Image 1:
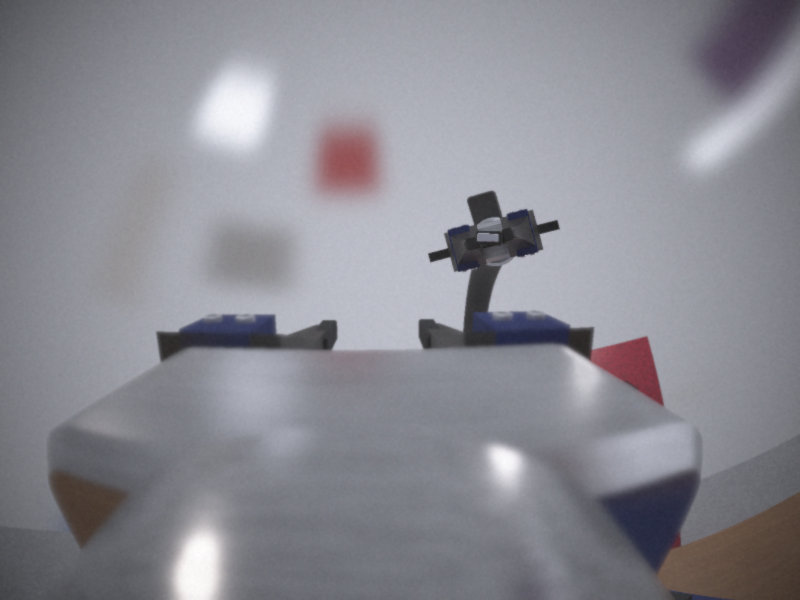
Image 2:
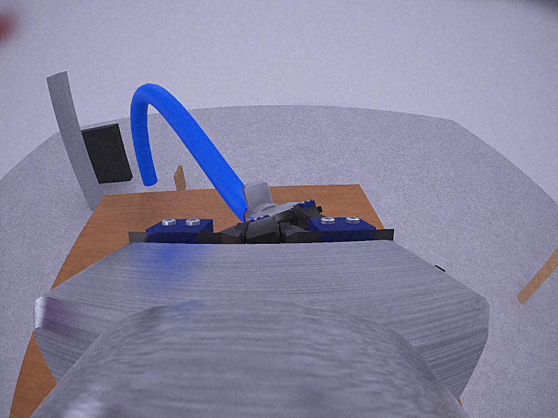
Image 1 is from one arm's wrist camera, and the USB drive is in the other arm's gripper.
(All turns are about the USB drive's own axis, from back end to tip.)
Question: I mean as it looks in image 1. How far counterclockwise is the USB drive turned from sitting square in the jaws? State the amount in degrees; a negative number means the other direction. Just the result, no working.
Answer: -15

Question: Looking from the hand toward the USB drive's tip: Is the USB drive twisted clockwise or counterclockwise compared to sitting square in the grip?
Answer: counterclockwise

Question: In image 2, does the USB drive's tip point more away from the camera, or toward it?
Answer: away

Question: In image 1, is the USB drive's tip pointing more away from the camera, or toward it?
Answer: toward
